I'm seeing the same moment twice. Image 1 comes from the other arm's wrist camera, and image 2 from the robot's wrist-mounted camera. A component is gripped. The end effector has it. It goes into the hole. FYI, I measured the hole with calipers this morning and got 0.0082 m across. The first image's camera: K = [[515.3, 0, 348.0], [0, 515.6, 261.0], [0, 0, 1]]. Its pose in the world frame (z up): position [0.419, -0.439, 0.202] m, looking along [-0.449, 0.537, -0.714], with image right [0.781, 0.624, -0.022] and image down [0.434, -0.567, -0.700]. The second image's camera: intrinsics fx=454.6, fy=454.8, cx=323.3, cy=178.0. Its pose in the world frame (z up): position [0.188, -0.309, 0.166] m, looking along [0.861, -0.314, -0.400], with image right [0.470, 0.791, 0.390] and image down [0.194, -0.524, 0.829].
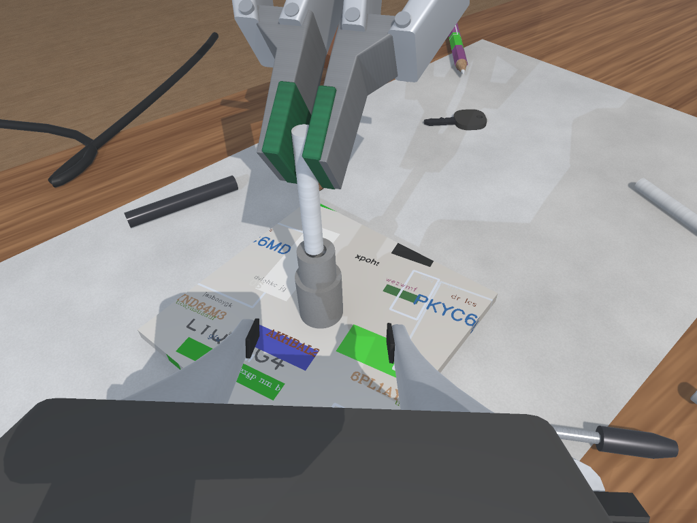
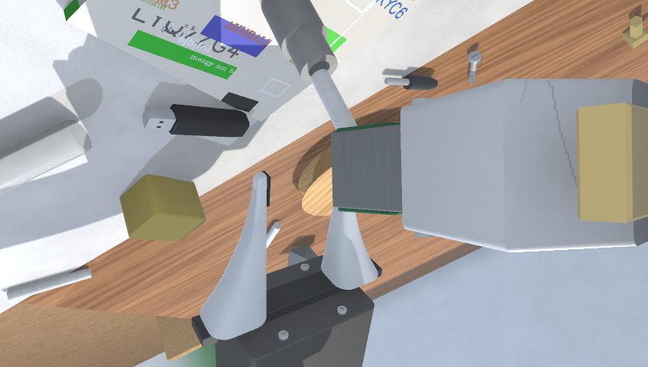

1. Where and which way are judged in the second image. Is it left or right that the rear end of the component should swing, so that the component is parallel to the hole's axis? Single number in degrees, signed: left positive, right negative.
0
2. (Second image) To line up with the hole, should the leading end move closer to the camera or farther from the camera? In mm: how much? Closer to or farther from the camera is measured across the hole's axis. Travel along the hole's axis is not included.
closer, 0.7 mm
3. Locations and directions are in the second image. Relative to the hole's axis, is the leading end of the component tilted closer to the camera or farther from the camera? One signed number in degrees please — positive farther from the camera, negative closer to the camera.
0
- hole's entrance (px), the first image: (315, 250)
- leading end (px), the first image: (314, 248)
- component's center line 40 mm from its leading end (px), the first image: (305, 157)
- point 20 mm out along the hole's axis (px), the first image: (311, 209)
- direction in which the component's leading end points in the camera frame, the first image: [0.02, 0.70, 0.71]
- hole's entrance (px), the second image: (319, 69)
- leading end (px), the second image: (319, 76)
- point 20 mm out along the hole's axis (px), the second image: (341, 112)
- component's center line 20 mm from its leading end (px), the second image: (342, 119)
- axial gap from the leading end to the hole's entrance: 2.1 mm
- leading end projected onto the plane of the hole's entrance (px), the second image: (317, 71)
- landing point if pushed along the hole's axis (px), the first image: (314, 252)
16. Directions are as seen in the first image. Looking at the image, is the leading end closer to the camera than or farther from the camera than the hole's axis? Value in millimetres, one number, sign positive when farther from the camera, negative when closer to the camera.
-1.1
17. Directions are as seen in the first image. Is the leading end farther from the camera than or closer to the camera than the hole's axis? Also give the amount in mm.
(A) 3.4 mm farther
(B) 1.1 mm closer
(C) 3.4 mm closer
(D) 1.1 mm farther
B
